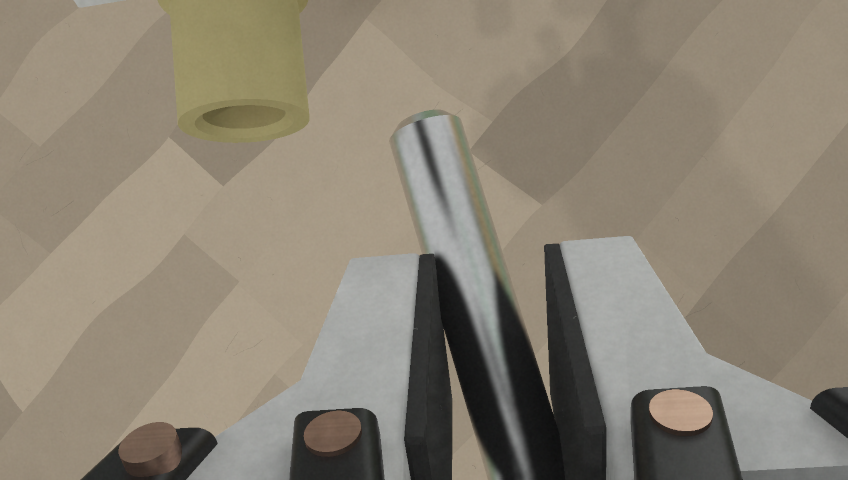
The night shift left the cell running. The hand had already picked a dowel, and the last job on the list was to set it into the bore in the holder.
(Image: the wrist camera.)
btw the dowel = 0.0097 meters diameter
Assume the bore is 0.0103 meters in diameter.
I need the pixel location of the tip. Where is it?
[422, 121]

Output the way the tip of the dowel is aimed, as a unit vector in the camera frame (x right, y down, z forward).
[-0.28, -0.94, 0.18]

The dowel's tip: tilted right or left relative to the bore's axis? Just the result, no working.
Left

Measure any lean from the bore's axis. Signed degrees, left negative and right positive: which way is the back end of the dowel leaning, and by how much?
+9°

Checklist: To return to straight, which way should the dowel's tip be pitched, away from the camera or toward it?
The tip should be pitched 2° toward the camera.

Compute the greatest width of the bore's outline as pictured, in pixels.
83

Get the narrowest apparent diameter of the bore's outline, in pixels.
27

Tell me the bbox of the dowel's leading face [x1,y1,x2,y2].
[397, 109, 447, 132]

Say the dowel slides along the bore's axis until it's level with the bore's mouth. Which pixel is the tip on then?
[420, 105]

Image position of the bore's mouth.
[245, 122]

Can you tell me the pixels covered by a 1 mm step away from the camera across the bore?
2.9

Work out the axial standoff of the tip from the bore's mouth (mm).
2.2
